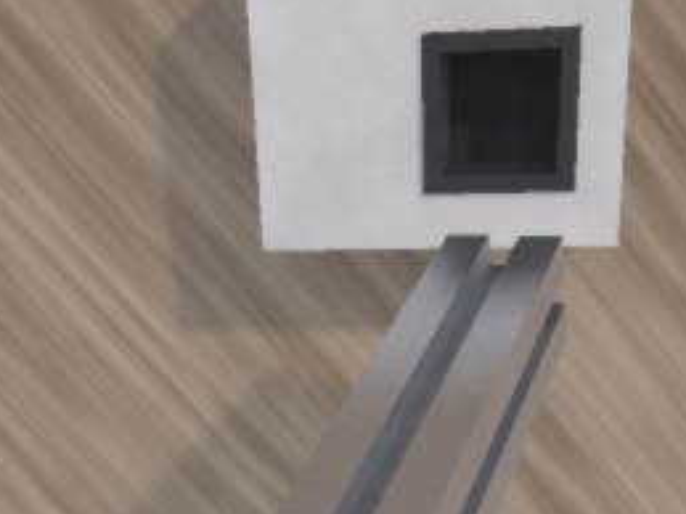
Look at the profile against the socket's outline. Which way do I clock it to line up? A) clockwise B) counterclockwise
A
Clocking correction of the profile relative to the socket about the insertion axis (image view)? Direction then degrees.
CW 2.3 deg
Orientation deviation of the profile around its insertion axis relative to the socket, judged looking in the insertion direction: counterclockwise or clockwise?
counterclockwise
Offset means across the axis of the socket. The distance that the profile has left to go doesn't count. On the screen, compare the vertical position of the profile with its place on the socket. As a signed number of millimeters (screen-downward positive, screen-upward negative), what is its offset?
+27.5 mm
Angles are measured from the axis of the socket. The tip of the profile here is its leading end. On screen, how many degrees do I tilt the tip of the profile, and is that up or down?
16.5°, down
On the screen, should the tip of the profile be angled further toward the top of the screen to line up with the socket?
No
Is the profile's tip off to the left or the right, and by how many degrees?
The right, 11.0°
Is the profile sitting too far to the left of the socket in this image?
No
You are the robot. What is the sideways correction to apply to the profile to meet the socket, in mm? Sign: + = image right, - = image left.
-3.8 mm
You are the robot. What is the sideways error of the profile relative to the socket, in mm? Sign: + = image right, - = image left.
+3.8 mm
